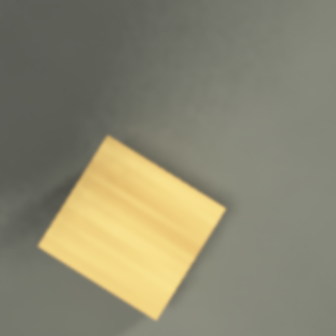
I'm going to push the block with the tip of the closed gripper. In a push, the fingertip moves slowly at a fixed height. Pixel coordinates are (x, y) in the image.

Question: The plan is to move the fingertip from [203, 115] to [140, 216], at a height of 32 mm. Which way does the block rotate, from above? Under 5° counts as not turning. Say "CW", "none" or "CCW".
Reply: none
